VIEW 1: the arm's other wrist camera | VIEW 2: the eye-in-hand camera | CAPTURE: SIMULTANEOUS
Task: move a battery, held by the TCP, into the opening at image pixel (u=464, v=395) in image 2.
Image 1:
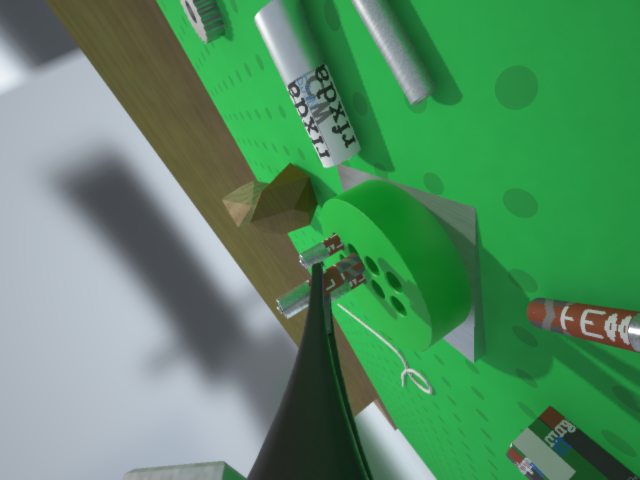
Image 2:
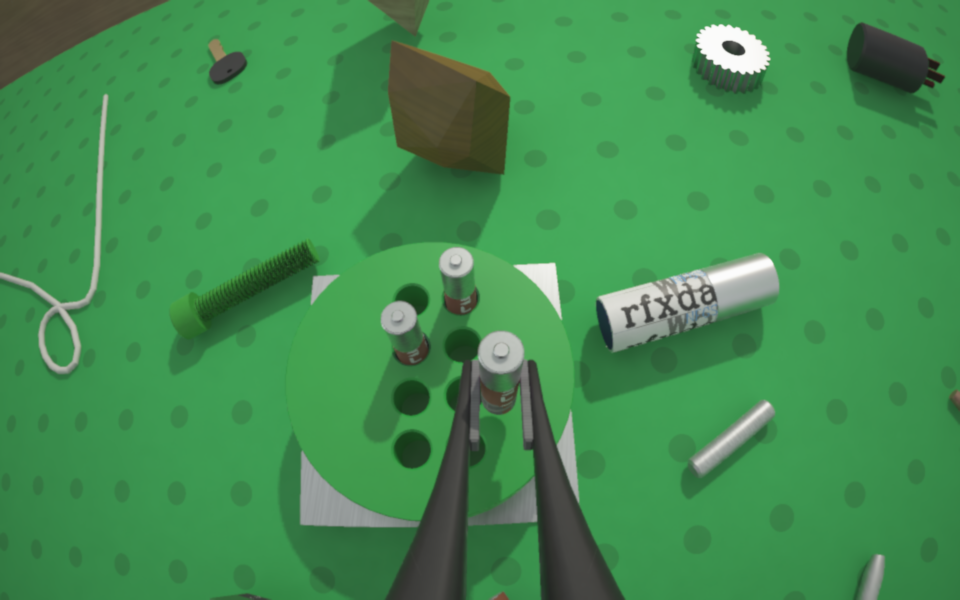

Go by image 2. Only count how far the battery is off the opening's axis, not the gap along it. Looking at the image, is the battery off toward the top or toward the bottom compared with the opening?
It's off toward the bottom of the image.
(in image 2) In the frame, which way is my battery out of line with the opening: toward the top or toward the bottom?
bottom
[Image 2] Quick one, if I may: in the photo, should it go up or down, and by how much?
Up, 3.1 mm
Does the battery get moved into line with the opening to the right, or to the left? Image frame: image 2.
left
